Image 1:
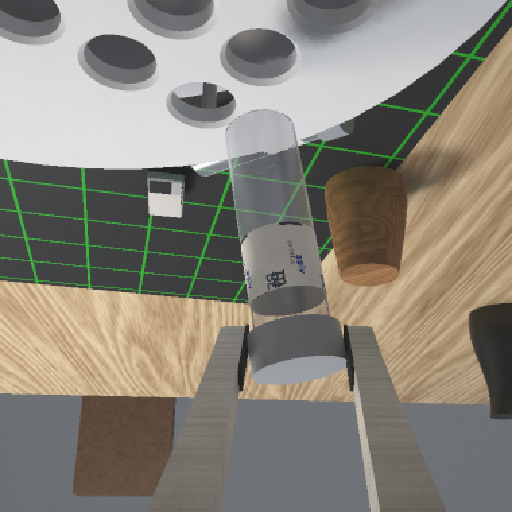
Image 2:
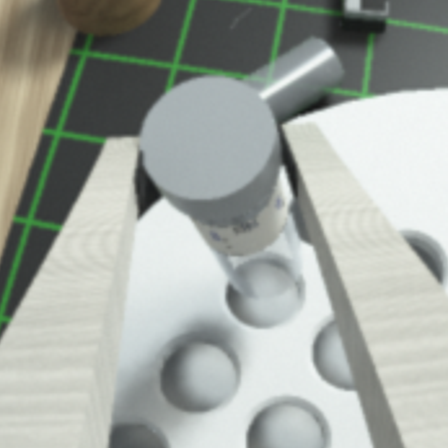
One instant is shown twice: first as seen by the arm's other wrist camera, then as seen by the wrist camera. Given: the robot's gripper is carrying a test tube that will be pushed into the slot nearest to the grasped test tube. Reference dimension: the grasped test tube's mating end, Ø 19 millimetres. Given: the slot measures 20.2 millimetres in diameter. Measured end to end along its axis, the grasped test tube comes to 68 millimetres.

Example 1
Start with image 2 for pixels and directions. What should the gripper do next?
Swing the test tube's tail end 9° right and 2° away from the camera, pivoting on its tip. Then slide it straight in.
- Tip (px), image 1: (259, 130)
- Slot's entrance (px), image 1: (261, 59)
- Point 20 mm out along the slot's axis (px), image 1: (259, 119)
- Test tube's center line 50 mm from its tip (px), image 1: (288, 301)
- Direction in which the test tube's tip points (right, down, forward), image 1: [-0.16, -0.93, 0.32]
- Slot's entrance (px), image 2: (262, 291)
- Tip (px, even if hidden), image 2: (264, 262)
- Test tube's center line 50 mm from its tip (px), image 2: (226, 178)
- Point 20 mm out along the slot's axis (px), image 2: (264, 265)
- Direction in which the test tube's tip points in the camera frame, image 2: [0.21, 0.45, 0.87]
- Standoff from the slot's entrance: 2.4 cm
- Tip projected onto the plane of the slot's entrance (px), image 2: (262, 292)
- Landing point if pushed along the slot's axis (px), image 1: (260, 58)
